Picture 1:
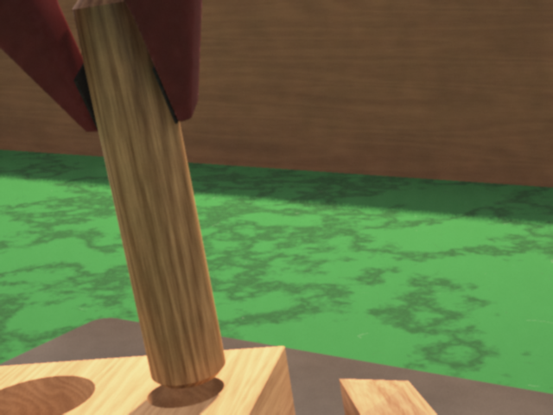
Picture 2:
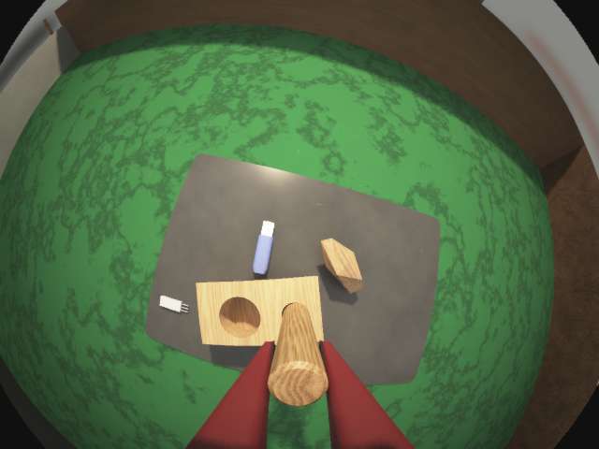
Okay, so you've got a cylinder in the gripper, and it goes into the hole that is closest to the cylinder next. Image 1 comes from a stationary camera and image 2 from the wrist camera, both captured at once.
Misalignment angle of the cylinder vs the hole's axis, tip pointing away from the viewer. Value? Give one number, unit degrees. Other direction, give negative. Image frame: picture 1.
3

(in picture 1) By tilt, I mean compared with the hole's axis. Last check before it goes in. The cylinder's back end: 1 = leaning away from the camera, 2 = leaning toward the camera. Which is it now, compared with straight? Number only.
2

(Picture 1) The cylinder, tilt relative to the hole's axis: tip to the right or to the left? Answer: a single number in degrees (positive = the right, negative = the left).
1

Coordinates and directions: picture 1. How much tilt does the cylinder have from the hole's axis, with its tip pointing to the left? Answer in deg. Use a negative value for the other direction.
-1
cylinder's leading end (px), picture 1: (189, 374)
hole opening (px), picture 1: (185, 391)
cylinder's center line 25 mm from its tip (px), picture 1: (172, 291)
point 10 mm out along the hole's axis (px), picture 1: (179, 357)
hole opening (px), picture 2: (294, 315)
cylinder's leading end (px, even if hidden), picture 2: (296, 314)
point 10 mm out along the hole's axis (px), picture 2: (294, 317)
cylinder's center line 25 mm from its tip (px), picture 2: (296, 323)
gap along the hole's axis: 4.5 mm
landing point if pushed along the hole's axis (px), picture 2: (296, 313)
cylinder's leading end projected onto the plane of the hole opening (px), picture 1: (192, 389)

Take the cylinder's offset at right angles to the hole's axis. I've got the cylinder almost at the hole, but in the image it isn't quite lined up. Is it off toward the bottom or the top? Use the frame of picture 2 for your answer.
top

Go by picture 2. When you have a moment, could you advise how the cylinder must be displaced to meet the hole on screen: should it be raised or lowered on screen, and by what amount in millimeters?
Lowered, 1.2 mm
